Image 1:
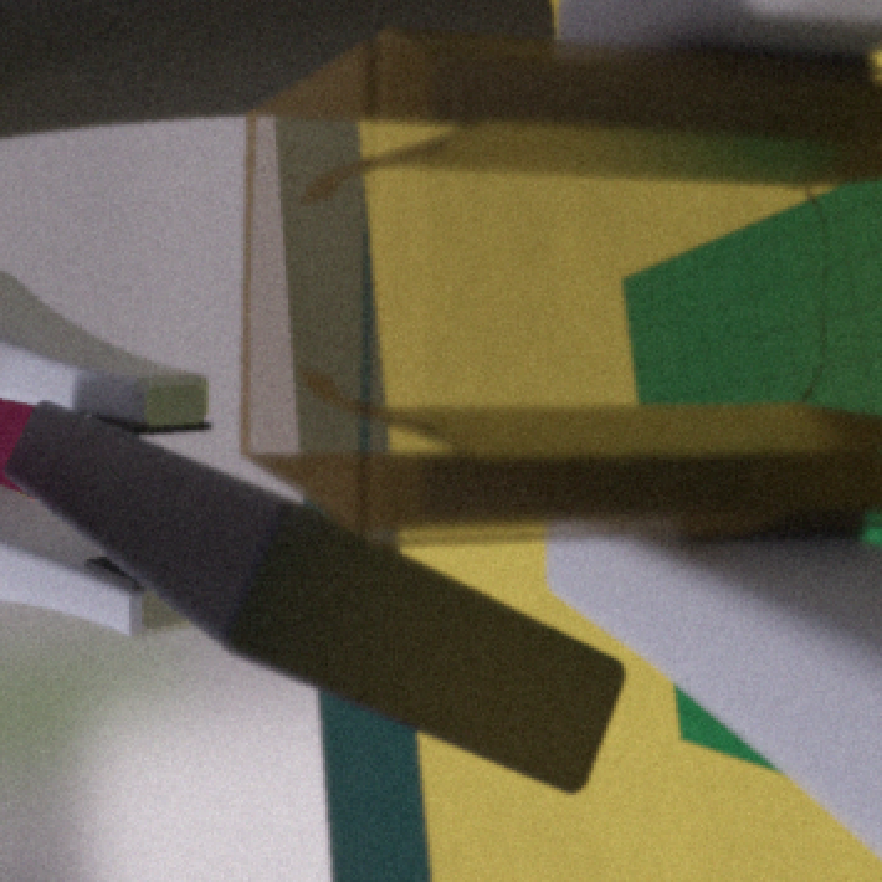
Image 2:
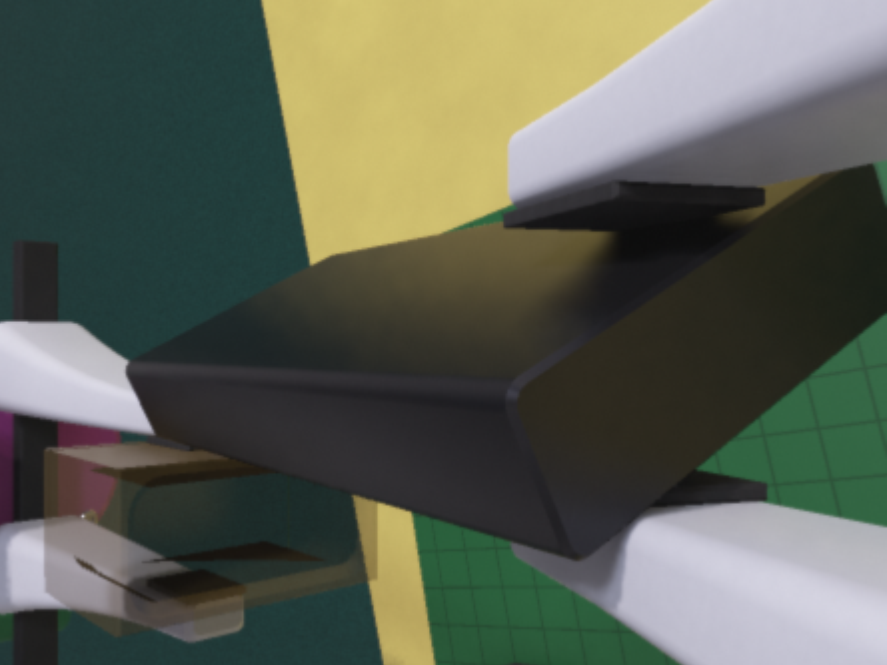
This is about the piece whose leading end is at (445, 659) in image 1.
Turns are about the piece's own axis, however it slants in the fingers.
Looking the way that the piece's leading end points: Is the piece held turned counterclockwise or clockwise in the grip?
counterclockwise

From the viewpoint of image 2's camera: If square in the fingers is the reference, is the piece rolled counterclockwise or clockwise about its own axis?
counterclockwise

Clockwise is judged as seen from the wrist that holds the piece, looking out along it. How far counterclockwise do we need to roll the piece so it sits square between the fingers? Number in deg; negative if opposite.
-26

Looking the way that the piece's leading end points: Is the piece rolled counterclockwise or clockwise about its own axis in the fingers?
counterclockwise
